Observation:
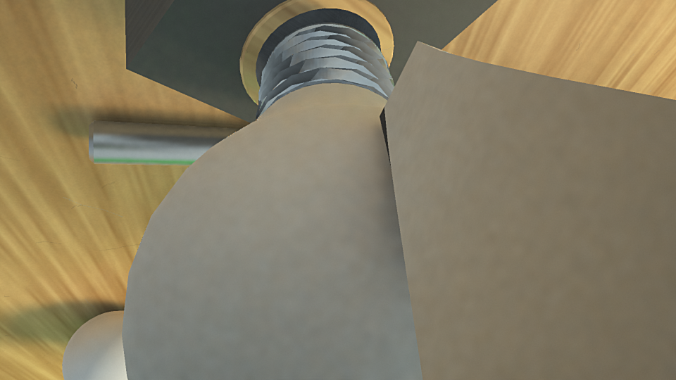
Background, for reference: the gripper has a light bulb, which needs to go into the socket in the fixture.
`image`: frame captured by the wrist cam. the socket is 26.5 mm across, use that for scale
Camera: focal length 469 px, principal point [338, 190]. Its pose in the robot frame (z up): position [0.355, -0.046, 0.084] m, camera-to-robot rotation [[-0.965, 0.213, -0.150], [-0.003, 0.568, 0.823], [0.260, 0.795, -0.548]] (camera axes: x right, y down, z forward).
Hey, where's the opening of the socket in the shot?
[319, 65]

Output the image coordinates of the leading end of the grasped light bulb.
[326, 83]

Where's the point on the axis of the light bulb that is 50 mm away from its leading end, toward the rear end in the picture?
[339, 276]

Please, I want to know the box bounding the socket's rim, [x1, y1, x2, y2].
[255, 8, 380, 112]

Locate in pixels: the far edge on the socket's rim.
[335, 107]

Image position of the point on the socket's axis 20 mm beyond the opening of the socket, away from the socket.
[345, 136]

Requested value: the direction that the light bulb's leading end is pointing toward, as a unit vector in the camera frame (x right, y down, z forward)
[-0.05, -0.63, 0.77]

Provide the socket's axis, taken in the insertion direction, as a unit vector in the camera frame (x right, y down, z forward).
[-0.26, -0.80, 0.55]

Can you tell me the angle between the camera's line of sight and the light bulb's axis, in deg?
26.5 degrees

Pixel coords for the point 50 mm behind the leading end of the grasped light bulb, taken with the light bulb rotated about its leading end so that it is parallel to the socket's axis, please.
[413, 318]

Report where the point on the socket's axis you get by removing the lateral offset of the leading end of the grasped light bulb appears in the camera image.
[326, 82]

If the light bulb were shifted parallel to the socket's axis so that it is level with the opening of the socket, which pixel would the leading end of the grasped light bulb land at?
[320, 66]

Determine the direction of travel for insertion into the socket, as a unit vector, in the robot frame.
[0.00, 0.00, -1.00]

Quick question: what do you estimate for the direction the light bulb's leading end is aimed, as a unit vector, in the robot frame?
[-0.20, 0.28, -0.94]

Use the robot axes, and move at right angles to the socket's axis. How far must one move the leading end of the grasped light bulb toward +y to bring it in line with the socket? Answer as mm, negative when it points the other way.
0

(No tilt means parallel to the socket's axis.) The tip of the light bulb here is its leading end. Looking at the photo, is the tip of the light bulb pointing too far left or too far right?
It's pointing too far right.

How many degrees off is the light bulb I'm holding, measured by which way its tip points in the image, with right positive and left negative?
7.5°

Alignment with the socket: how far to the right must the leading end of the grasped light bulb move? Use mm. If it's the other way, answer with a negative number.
0

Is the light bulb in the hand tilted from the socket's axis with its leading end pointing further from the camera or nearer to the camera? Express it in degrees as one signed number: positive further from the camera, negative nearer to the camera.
18.7
